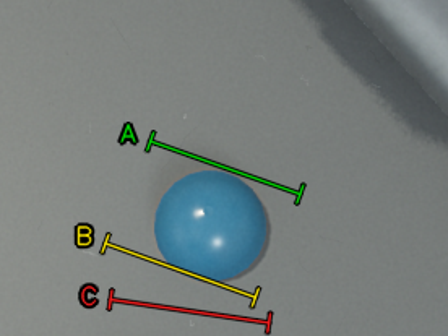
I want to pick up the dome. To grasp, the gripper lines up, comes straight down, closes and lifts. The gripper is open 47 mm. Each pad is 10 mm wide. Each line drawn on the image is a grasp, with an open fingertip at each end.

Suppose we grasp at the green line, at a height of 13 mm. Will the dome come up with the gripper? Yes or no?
No
